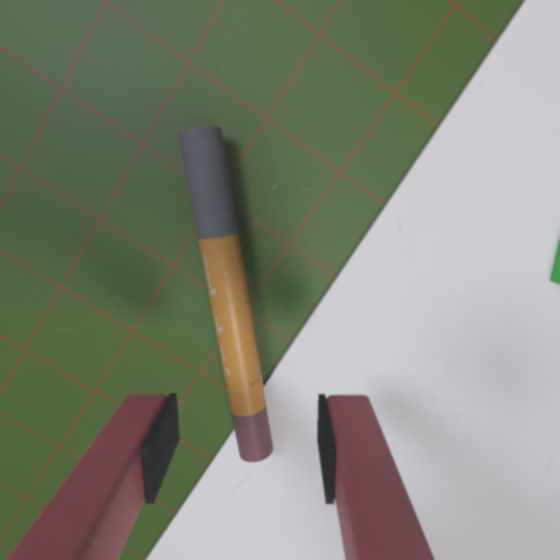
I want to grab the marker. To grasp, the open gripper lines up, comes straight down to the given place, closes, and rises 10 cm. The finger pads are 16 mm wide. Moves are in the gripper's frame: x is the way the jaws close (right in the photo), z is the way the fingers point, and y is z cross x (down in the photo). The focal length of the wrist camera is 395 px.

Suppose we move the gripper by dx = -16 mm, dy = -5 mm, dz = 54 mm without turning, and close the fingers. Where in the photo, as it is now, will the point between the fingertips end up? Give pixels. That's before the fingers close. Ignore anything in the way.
[220, 332]

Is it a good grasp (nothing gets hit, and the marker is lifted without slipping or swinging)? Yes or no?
Yes
